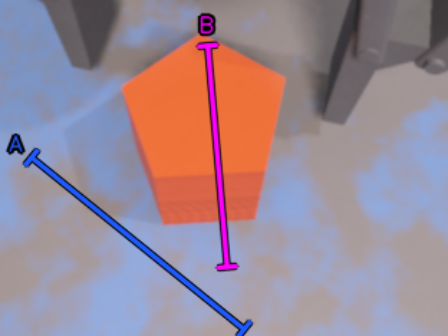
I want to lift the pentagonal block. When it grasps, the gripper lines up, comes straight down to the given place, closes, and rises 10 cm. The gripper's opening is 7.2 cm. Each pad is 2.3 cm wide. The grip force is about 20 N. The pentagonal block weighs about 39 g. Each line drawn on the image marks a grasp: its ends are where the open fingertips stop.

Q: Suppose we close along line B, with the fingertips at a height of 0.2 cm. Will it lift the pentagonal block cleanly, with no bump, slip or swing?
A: Yes
